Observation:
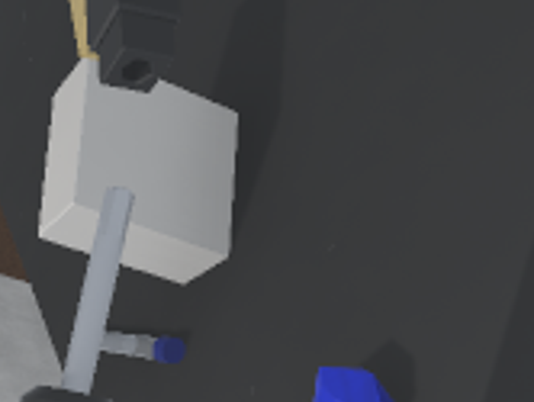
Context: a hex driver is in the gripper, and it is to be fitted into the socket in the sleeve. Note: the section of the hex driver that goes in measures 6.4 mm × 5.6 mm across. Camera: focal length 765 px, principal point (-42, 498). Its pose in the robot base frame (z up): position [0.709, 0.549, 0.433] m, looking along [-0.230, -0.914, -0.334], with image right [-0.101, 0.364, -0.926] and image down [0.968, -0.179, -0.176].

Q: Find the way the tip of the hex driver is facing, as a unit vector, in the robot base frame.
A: [-0.93, 0.36, 0.02]
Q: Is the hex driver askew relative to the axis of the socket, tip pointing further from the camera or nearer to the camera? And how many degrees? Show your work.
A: If it were straight, the hex driver would be seen about 58° from end-on
It's seen about 73° from end-on
Its rear end leans 73 - 58 = 15° further from the camera, so its tip points nearer to the camera
So: Nearer, 15 degrees
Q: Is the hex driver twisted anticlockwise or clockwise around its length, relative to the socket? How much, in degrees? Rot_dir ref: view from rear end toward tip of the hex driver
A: Unclear from this view: somewhere between 5 degrees clockwise and 31 degrees anticlockwise. A closer look or another angle would help.
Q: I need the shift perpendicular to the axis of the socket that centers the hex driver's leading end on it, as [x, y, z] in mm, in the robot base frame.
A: [-0.6, 2.2, -4.5]
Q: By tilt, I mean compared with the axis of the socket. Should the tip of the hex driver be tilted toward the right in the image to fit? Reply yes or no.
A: no
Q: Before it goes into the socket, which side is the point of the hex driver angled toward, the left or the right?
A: It's angled toward the right.
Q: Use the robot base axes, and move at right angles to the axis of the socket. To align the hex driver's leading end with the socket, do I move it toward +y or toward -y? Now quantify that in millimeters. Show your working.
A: Move to the right ≈ 4.9 mm, along [-0.10, 0.59, -0.80]
Move further from the camera ≈ 0.9 mm, along [-0.08, -0.81, -0.58]
y: 4.9 × 0.59 + 0.9 × -0.81 = 2.2 mm
So: +y, 2.2 mm
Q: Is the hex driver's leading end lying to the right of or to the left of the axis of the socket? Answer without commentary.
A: Left
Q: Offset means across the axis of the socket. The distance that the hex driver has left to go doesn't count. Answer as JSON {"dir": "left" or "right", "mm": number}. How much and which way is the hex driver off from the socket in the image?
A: {"dir": "left", "mm": 4.9}
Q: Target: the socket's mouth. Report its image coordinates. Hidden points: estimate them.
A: (136, 72)
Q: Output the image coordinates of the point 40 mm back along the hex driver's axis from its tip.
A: (77, 379)
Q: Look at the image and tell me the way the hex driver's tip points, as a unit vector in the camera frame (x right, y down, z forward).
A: [0.21, -0.97, -0.12]
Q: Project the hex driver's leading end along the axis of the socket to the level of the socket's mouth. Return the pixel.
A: (113, 73)
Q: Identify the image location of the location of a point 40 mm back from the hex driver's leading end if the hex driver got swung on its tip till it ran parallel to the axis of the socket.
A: (132, 372)
